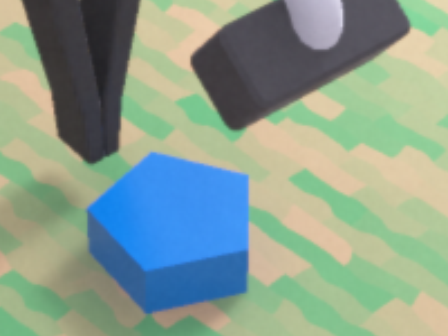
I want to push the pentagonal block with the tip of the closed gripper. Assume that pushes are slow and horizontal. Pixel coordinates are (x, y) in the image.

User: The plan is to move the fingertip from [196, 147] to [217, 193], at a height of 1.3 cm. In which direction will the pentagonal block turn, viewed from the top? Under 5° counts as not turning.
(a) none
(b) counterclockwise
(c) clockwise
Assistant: c
